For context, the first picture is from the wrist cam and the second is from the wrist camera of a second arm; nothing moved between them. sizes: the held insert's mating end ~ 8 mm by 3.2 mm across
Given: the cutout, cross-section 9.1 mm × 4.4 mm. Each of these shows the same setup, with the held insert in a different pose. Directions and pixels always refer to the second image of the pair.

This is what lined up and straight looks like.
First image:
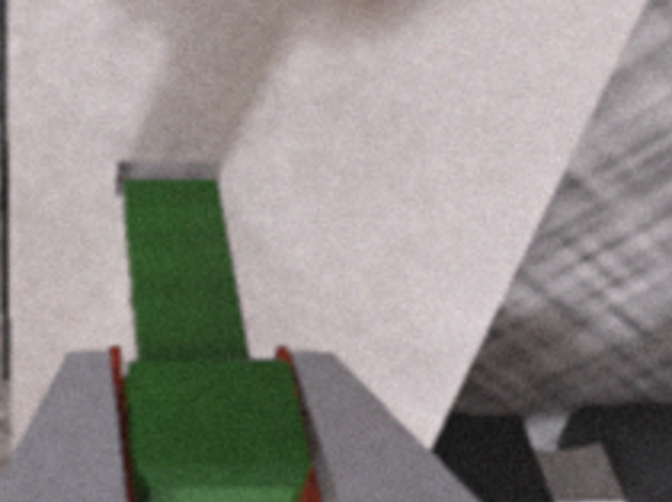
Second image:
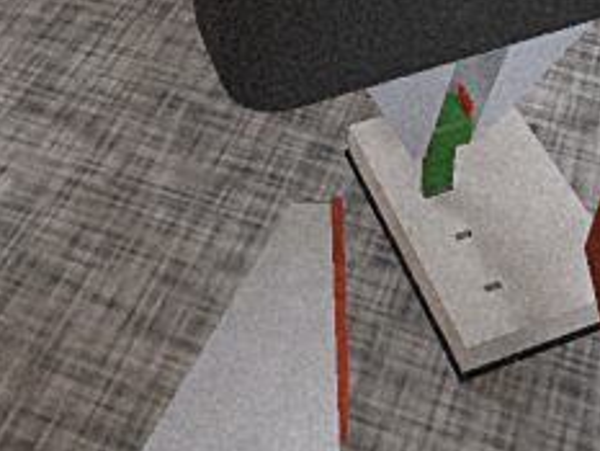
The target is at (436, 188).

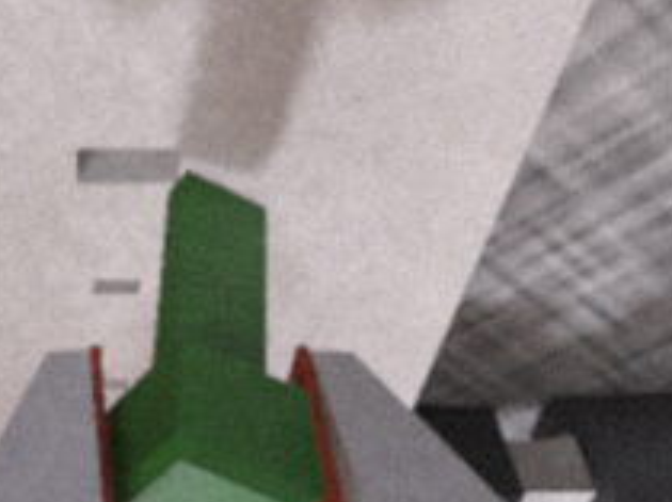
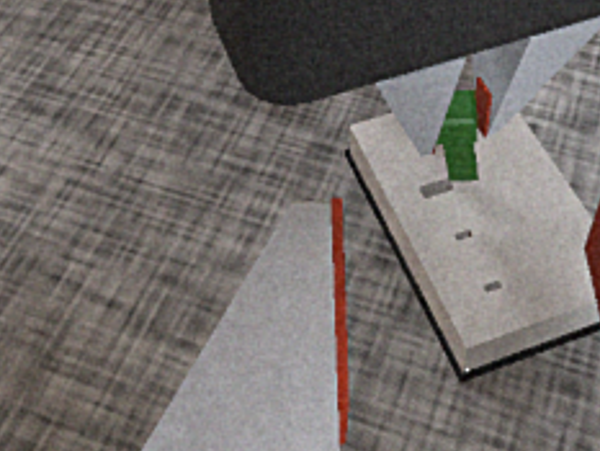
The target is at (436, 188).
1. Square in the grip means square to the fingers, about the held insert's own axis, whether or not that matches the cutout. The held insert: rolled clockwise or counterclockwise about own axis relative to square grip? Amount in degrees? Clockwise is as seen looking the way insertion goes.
26° clockwise

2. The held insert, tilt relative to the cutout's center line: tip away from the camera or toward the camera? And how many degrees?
3° away

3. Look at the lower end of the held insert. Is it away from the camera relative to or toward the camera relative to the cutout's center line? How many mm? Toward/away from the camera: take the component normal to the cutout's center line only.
2.9 mm away

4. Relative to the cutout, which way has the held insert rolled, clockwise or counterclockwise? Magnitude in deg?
26° clockwise
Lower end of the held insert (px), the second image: (463, 177)
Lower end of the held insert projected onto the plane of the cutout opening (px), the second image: (463, 183)

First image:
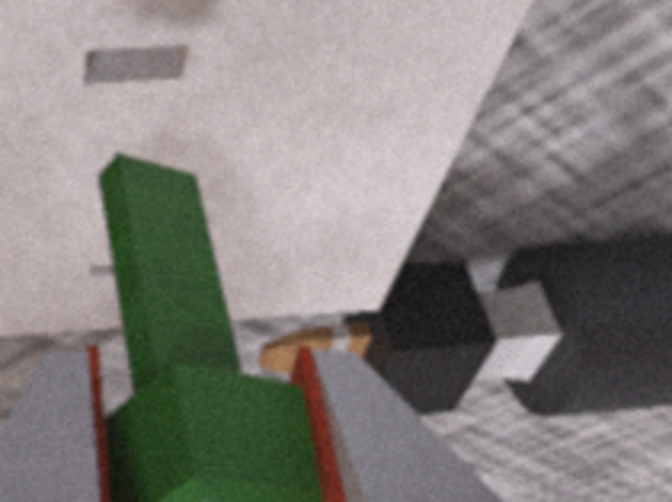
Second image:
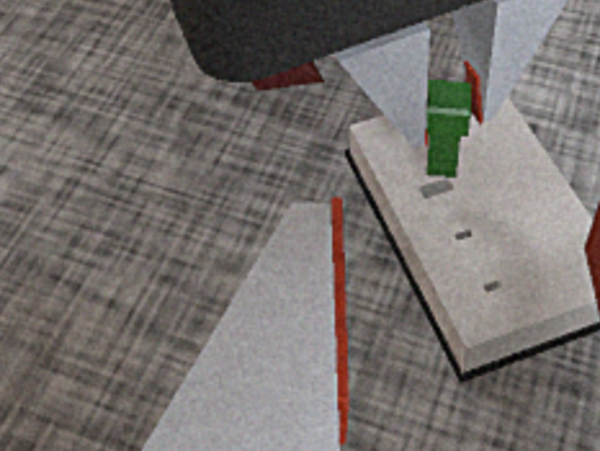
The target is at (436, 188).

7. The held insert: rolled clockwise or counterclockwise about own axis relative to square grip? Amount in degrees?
28° clockwise

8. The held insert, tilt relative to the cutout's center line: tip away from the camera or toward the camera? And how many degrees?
0°

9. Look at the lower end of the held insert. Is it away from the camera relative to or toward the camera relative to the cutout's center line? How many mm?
2.4 mm toward

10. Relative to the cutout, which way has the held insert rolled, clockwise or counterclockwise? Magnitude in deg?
27° clockwise
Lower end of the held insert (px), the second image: (441, 172)
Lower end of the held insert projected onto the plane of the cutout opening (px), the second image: (439, 195)
